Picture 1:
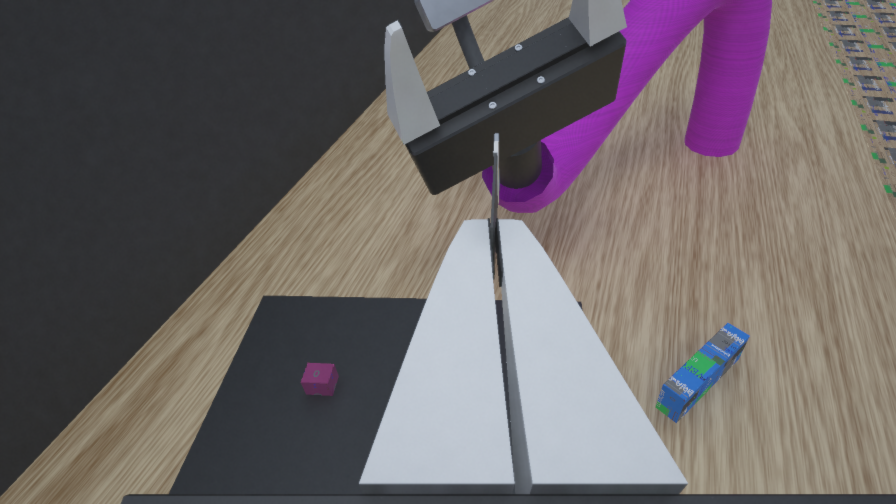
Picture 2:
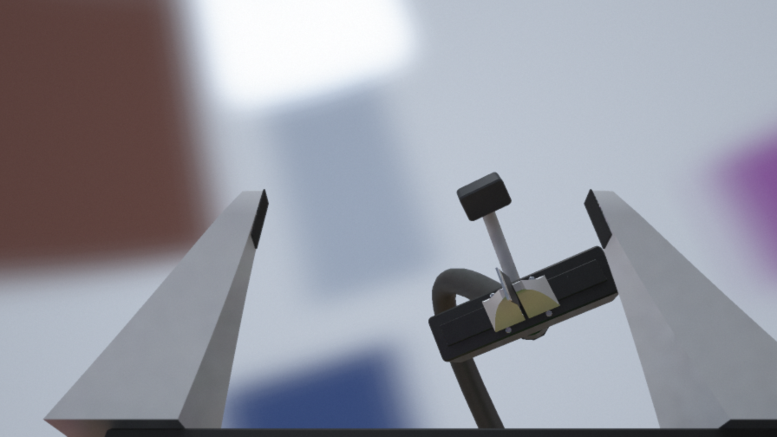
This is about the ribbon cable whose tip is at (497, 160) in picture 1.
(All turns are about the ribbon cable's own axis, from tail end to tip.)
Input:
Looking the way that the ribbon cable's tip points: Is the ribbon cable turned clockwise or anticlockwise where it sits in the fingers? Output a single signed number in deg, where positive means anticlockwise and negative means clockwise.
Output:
5
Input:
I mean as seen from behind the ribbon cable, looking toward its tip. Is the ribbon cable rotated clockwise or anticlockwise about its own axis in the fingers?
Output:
anticlockwise
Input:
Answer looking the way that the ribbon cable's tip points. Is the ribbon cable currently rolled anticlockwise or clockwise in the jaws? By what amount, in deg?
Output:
5° anticlockwise
